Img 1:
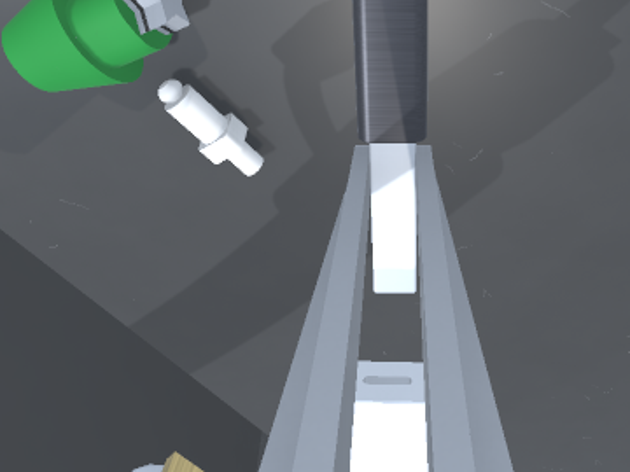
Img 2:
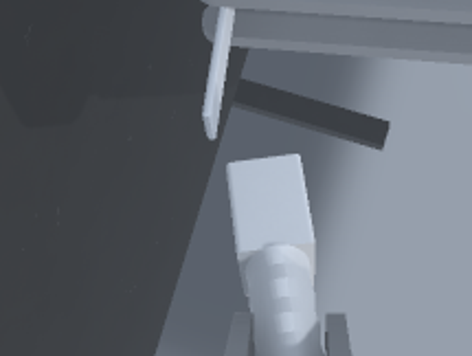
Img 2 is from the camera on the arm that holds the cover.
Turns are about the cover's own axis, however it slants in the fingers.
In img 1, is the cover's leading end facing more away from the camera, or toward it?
toward
